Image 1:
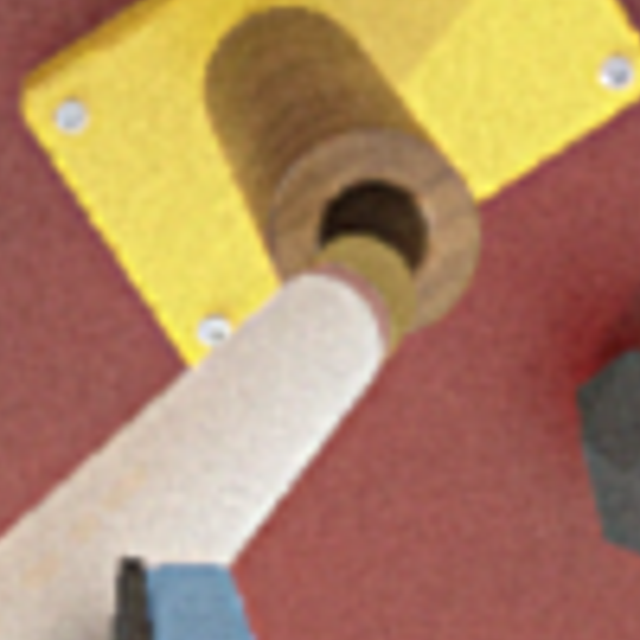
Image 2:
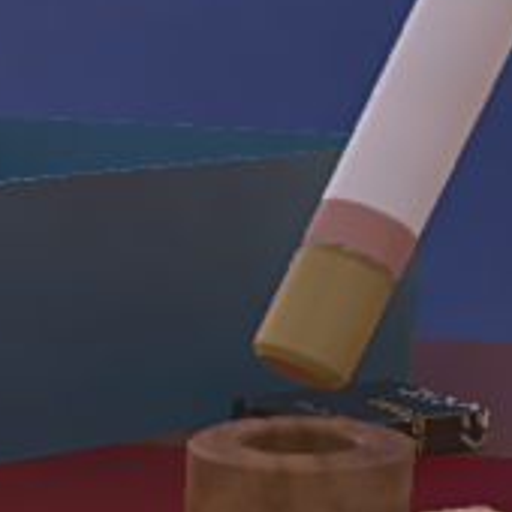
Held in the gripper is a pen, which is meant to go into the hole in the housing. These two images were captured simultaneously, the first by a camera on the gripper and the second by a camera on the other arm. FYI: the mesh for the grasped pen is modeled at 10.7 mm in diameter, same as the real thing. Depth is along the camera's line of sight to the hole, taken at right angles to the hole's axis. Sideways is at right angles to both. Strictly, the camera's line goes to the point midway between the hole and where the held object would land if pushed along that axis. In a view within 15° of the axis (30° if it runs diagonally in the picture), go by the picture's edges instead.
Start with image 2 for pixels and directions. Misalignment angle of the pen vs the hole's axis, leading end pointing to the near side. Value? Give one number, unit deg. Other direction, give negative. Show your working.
If it were straight, the pen would be seen about 79° from end-on
It's seen about 100° from end-on
Its tail end leans 100 - 79 = 21° to the far side, so its leading end points to the near side
Answer: 21
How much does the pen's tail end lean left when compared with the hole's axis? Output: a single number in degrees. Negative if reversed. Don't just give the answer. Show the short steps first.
Leading end at (295, 372)
30 mm back along its center line: (427, 100)
If it were straight, that would be at (317, 63)
The difference has a component of 116.2 px right
At about 10.32 px/mm, that's 116.2 / 10.32 = 11.3 mm
Its tail end leans asin(11.3 / 30) = 22° that way, so its leading end points left
Answer: -22
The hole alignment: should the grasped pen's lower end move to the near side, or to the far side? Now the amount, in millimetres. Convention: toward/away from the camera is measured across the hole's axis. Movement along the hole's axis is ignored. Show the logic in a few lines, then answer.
Image 2: leading end at (295, 372), hole at (300, 440)
Image 1: leading end at (365, 289), hole at (375, 236)
Let g be the gap along the axis, d the offset away from image 2's camera, and s the offset to the right in image 2
s ≈ -1.0 mm
In image 2 it looks 7.0 mm out along the axis: 0.97 g + 0.23 d = 7.0
In image 1 it looks -3.6 mm across the axis (right is positive): -1.0 d + 0.05 s = -3.6
Solving: g = 6.4 mm, d = 3.6 mm
Answer: Near side, 3.6 mm
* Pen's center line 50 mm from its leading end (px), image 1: (205, 461)
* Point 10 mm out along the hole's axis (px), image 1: (402, 282)
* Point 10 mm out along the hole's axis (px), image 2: (307, 343)
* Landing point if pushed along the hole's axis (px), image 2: (291, 432)
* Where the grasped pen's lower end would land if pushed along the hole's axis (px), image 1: (349, 259)
